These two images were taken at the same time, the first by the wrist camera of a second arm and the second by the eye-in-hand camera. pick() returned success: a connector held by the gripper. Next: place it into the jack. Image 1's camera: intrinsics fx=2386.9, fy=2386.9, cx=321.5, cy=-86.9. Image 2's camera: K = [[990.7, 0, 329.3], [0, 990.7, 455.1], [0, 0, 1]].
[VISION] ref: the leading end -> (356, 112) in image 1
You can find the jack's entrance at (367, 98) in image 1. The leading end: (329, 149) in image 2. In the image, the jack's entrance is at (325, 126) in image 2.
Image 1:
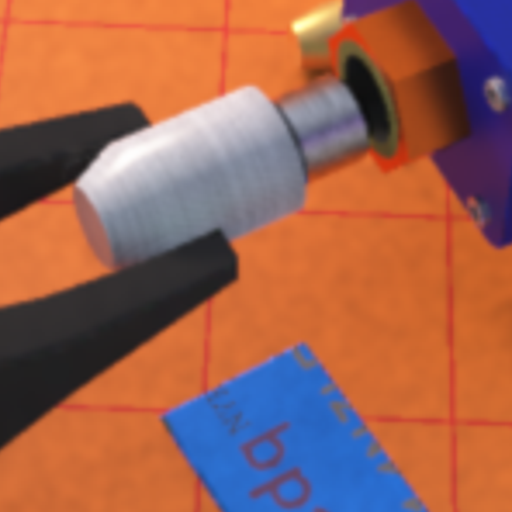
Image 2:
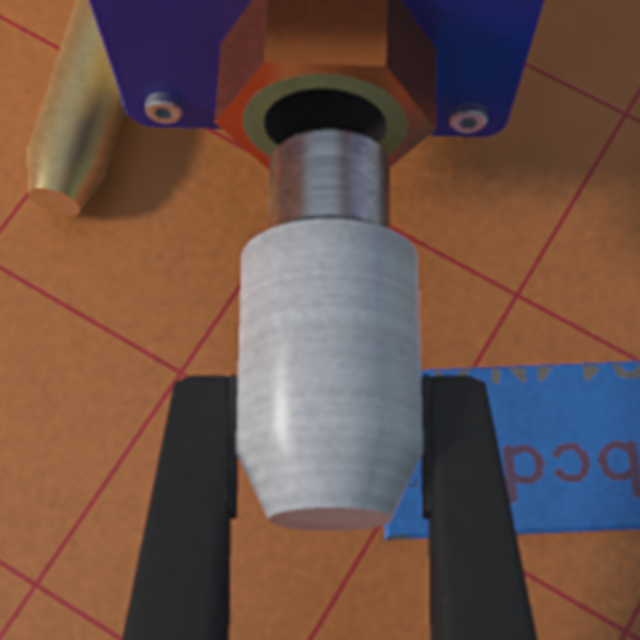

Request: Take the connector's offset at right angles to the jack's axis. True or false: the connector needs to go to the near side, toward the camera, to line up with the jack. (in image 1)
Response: True
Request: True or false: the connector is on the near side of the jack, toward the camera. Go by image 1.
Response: False
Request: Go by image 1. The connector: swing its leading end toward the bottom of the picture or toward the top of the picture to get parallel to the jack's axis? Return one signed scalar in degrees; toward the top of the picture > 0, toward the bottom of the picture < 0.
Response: -2
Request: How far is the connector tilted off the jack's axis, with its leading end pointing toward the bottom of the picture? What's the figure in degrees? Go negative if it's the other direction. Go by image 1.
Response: -2
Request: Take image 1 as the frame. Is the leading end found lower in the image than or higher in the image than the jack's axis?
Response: Lower
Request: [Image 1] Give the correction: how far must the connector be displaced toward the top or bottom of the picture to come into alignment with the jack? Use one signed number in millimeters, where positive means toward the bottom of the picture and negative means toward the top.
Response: -1.2 mm
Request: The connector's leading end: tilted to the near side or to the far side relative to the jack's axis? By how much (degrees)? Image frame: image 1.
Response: Far side, 1°
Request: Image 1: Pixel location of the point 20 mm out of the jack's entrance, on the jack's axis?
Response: (244, 146)
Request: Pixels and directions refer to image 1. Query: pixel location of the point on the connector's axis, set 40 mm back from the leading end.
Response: (110, 219)
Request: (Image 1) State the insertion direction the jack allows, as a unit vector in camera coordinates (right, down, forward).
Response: [0.88, -0.32, 0.35]
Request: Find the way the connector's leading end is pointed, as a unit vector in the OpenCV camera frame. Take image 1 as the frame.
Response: [0.86, -0.35, 0.36]
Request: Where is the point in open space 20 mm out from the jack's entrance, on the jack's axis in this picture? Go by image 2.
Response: (318, 289)
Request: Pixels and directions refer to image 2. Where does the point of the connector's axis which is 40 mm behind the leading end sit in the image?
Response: (329, 493)
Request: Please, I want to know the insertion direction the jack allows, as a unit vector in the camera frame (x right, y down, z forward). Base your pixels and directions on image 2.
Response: [0.04, -0.96, 0.27]
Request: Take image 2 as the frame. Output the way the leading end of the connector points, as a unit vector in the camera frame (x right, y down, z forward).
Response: [0.00, -0.97, 0.26]
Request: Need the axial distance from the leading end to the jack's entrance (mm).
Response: 2.1 mm
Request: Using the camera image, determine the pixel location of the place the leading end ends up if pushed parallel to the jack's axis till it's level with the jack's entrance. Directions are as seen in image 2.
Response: (330, 133)
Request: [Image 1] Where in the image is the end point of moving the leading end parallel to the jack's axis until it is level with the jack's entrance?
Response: (368, 107)
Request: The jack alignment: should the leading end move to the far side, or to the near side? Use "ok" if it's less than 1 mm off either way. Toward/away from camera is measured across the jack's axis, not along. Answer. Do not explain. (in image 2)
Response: Near side
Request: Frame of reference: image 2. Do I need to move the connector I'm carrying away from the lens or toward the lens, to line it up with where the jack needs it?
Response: I need to move it toward the lens.
